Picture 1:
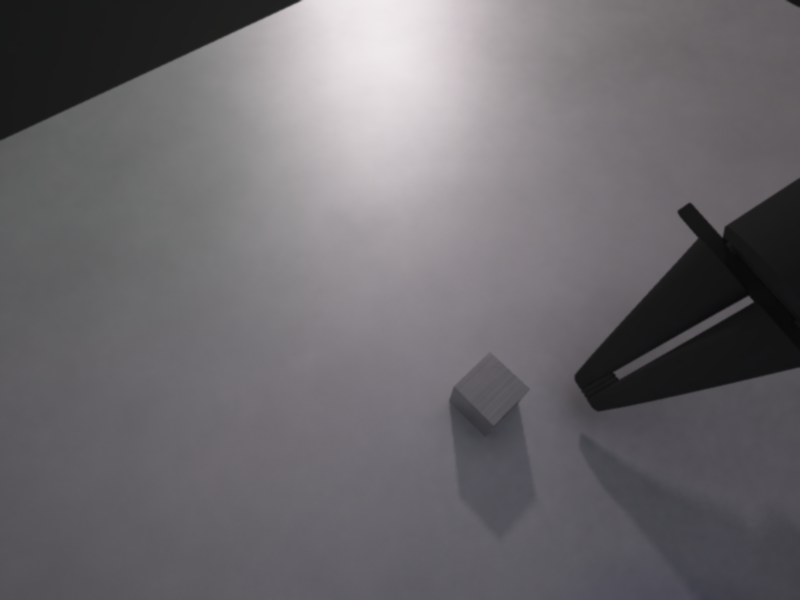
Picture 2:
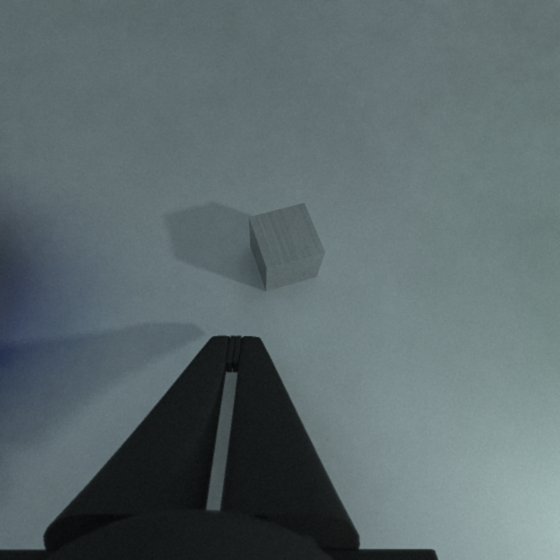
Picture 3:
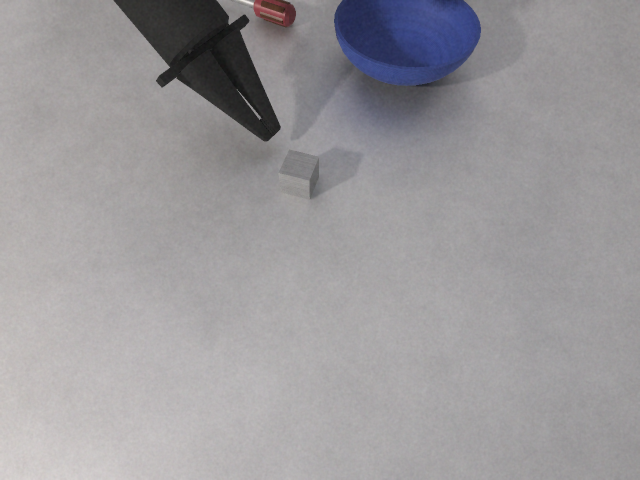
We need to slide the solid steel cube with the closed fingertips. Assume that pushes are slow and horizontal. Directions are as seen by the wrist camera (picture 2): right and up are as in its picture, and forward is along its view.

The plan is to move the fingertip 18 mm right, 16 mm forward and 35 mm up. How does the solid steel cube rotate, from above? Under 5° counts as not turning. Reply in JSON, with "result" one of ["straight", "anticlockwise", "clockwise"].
{"result": "straight"}

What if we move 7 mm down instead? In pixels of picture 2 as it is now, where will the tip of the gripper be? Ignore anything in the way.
(236, 360)

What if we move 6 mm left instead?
(220, 340)

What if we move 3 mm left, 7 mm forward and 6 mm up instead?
(230, 320)

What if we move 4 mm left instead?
(226, 340)
